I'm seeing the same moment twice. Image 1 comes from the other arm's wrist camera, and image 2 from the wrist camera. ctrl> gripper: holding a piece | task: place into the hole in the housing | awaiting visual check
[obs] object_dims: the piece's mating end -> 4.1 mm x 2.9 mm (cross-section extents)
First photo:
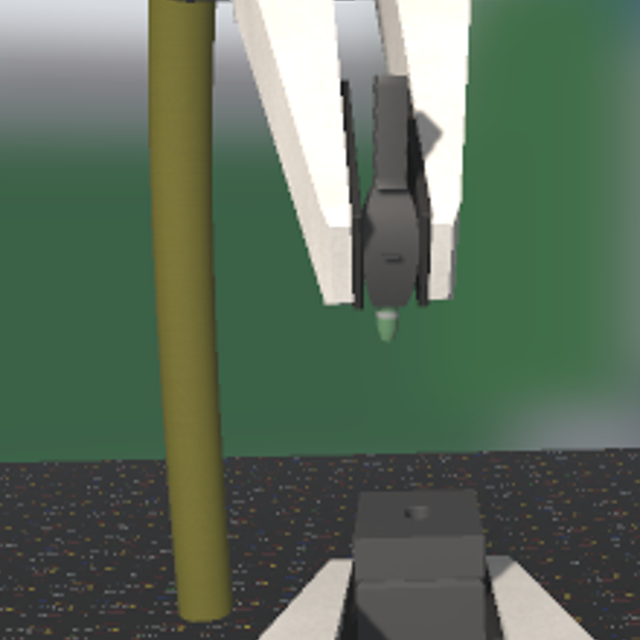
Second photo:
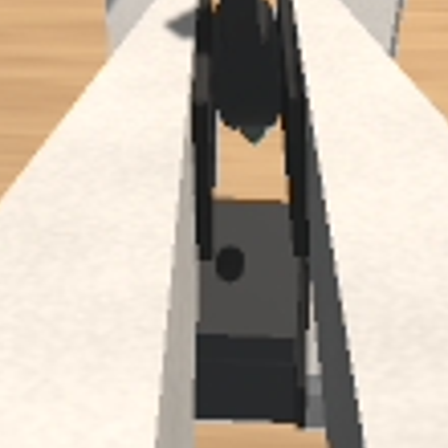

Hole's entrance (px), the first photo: (417, 512)
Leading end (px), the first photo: (387, 339)
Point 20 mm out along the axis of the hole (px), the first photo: (413, 372)
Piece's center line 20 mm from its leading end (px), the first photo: (389, 183)
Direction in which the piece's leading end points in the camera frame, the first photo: [-0.02, 0.96, 0.29]
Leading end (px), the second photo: (253, 135)
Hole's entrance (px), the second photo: (229, 263)
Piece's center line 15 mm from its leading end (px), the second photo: (245, 47)
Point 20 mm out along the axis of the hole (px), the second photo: (224, 172)
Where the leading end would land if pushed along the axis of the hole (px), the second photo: (257, 252)
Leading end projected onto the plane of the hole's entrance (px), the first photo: (393, 517)
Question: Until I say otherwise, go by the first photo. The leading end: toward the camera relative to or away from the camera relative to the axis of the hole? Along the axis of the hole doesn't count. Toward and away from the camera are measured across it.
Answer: Toward
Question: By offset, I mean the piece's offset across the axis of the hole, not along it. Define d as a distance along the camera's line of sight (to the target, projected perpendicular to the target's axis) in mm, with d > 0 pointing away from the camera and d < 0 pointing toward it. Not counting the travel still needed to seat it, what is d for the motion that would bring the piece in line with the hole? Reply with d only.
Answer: 2
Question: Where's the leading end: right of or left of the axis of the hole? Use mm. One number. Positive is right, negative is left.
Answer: -3
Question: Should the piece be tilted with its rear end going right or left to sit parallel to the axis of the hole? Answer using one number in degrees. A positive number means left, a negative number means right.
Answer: 3
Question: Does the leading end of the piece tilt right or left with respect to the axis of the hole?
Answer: Left
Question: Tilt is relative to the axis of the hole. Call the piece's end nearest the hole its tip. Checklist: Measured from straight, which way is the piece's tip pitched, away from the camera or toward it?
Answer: The tip is pitched 3° away from the camera.
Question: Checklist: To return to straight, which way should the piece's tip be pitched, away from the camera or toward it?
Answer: The tip should be pitched 3° toward the camera.
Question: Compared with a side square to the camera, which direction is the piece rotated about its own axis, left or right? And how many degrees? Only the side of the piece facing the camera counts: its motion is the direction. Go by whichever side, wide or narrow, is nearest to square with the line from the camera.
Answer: Unclear from this view: somewhere between 9° left and 34° right. I'd look again from closer, or from another side.
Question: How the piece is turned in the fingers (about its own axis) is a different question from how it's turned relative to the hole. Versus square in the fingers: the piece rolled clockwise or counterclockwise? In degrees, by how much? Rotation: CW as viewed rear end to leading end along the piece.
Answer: Can't tell exactly from this view: somewhere between 5° clockwise and 26° counterclockwise. A closer look or another angle would help.
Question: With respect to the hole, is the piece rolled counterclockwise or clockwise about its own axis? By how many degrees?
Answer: Can't tell exactly from this view: probably between 9° clockwise and 22° counterclockwise. A closer look or another angle would help.
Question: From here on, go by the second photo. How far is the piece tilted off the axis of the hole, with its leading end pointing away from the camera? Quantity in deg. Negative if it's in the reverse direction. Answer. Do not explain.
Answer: -3
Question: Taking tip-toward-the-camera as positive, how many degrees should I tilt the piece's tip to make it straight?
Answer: -3 degrees
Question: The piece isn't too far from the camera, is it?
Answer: Yes, it is.
